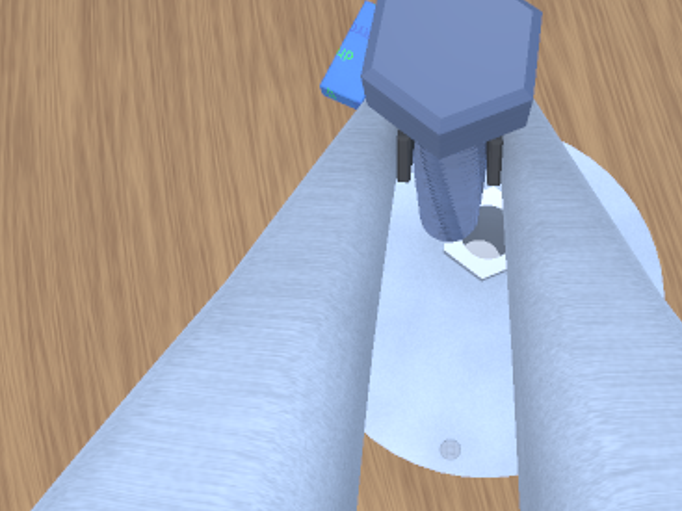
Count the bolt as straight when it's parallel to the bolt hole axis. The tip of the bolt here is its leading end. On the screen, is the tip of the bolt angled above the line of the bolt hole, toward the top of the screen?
No

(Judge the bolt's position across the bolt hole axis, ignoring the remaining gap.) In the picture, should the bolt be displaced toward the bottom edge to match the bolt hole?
No

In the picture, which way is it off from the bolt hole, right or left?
left

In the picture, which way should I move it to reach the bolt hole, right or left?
right

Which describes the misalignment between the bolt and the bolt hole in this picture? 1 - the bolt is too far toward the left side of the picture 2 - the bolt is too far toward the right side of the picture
1
